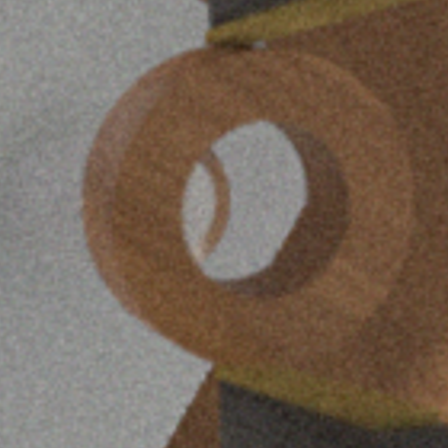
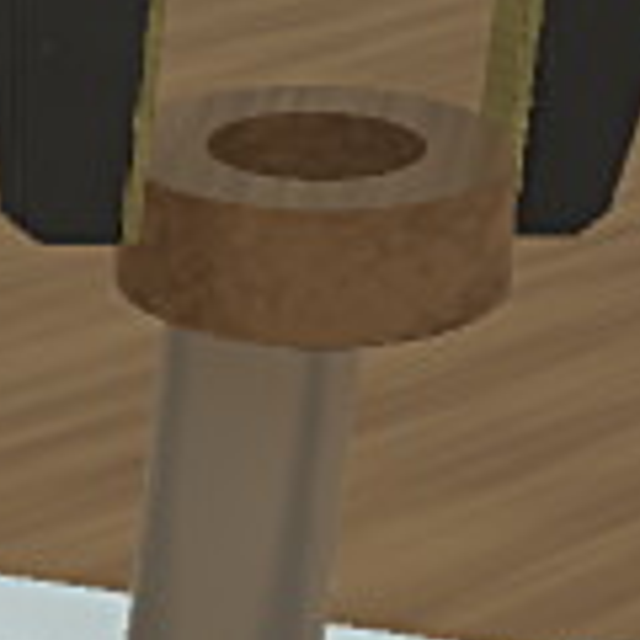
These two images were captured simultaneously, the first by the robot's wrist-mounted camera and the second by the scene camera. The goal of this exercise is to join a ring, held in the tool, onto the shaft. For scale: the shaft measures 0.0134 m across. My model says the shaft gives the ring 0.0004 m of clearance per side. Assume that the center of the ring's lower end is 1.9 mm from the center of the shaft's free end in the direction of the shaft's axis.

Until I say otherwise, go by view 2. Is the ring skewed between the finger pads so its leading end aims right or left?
right
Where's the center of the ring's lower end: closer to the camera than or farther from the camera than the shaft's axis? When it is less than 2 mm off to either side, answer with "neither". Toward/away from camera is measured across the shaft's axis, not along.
closer
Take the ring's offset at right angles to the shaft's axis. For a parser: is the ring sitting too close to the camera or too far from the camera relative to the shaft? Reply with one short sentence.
It is too close to the camera.
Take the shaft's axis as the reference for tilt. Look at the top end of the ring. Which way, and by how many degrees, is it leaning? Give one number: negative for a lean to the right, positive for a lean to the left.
+5°
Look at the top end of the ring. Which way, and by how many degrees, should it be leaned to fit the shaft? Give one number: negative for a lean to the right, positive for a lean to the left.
-5°
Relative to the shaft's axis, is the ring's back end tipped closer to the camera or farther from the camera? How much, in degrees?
closer, 6 degrees
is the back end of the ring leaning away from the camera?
no
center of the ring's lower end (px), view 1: (228, 195)
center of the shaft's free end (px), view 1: (162, 200)
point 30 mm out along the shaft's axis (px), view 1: (275, 197)
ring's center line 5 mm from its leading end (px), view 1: (248, 203)
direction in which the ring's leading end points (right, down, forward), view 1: [-0.37, -0.08, 0.93]
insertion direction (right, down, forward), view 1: [-0.32, 0.05, 0.95]
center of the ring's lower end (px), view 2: (311, 281)
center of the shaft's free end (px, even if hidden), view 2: (268, 288)
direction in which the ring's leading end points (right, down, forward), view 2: [0.03, 0.93, 0.36]
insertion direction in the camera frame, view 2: [-0.08, 0.96, 0.27]
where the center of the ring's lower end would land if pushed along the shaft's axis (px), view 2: (308, 309)
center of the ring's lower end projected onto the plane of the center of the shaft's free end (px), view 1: (221, 196)
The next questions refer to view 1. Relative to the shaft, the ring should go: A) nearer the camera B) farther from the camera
A
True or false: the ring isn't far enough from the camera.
False
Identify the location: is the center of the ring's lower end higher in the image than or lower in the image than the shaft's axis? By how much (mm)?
0 mm
